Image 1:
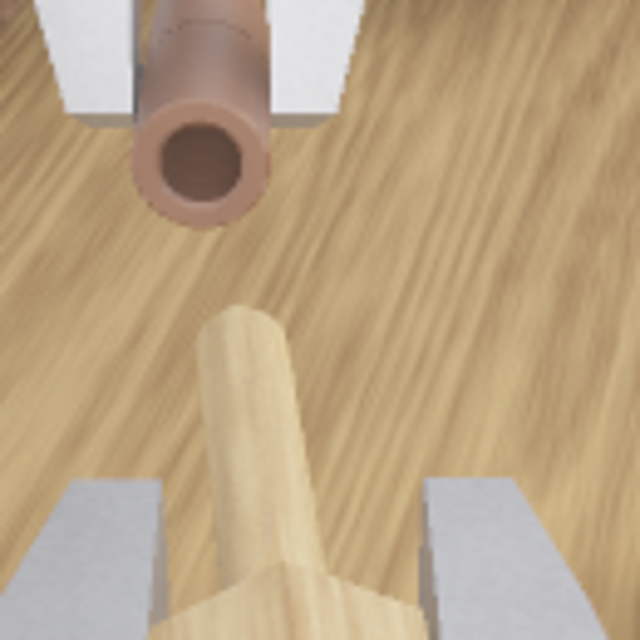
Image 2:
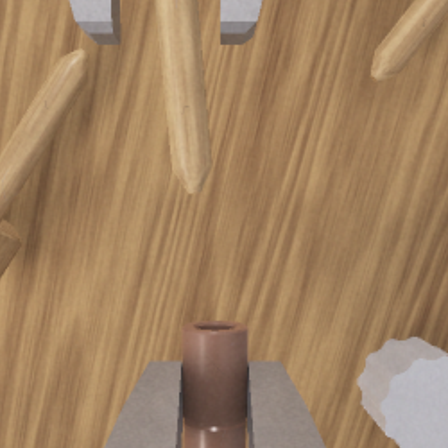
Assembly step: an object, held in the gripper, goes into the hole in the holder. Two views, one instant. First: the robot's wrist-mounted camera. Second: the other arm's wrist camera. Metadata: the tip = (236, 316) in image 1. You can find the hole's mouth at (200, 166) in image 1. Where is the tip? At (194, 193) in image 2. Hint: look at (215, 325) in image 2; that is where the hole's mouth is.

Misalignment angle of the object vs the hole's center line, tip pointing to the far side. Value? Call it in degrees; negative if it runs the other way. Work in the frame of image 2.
-5
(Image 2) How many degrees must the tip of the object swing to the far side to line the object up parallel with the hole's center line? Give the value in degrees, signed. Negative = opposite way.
5
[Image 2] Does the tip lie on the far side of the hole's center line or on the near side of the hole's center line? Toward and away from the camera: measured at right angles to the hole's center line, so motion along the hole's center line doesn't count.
Far side
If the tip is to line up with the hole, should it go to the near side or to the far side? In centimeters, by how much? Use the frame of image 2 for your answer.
Near side, 0.20 cm
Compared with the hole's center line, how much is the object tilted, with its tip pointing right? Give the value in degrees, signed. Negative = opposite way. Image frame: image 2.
5
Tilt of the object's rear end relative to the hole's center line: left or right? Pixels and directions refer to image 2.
Left
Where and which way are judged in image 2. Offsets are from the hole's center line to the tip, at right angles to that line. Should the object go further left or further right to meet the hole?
right
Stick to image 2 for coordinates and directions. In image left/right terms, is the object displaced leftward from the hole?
Yes
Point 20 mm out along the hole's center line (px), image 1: (192, 267)
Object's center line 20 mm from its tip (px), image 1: (256, 463)
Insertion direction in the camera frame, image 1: [-0.03, -0.63, 0.78]
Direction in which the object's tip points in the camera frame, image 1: [-0.12, -0.69, 0.72]
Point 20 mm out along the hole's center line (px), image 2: (215, 221)
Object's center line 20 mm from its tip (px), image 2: (183, 79)
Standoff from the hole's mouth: 2.50 cm
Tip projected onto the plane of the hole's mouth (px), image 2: (196, 324)
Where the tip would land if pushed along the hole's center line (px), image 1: (241, 185)
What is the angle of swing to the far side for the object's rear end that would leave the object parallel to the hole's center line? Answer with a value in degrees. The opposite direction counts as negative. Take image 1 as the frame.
-4
